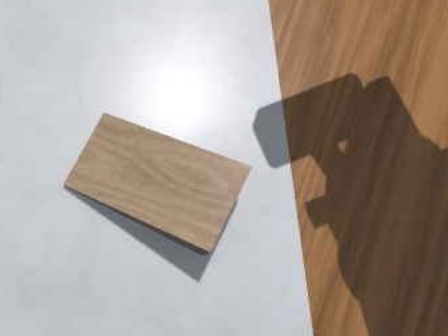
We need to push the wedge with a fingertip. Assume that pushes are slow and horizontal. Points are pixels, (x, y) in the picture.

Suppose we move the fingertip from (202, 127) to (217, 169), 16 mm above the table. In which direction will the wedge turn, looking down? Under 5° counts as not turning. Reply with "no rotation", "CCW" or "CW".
CW
